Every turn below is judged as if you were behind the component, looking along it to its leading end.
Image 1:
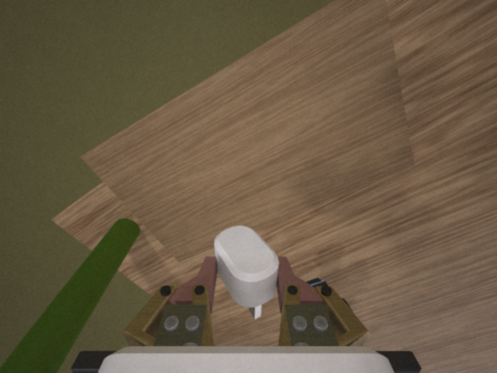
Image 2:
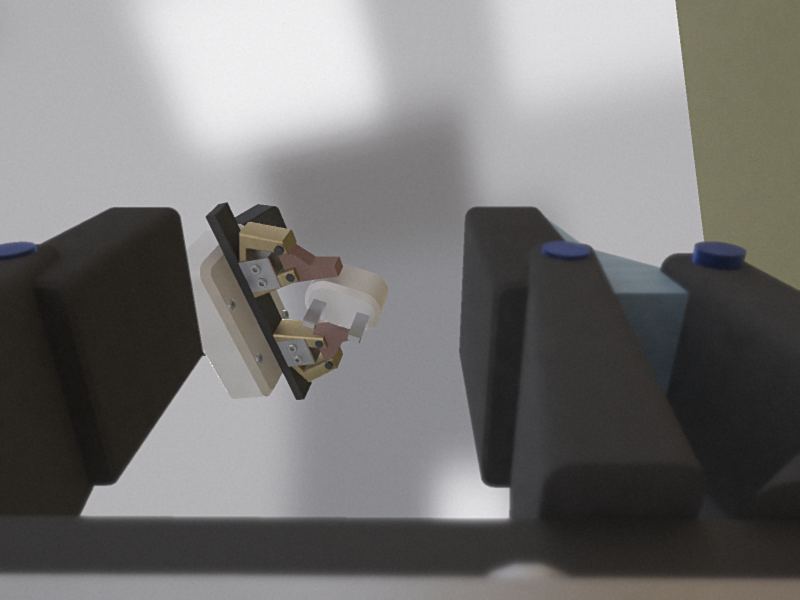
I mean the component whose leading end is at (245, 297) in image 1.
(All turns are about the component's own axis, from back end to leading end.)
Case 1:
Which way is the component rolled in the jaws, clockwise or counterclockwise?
counterclockwise
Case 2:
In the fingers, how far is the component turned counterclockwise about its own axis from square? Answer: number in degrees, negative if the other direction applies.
+29.7
